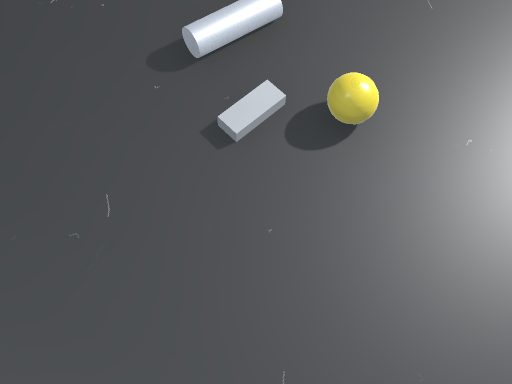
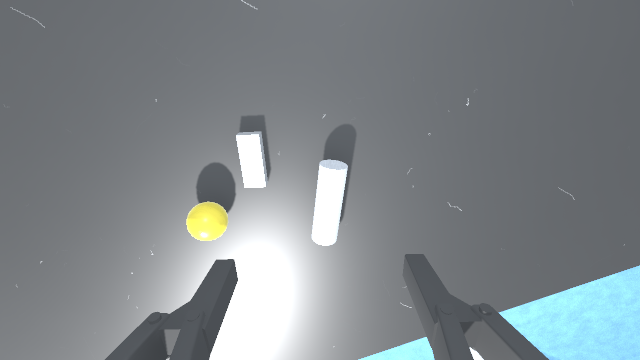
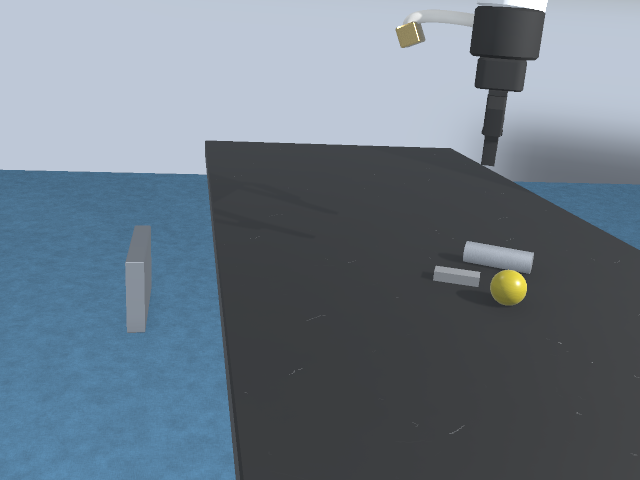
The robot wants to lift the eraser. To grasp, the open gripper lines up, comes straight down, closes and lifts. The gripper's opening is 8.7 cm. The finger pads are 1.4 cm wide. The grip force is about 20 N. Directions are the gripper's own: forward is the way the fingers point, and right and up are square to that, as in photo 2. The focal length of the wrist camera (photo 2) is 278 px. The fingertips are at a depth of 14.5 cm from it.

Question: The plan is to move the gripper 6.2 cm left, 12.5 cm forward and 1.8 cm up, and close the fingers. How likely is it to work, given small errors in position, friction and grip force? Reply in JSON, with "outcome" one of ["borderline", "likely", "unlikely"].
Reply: {"outcome": "borderline"}

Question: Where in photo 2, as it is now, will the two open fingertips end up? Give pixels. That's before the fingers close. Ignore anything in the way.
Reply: (202, 161) and (298, 158)

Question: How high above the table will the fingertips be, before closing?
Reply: 0.9 cm
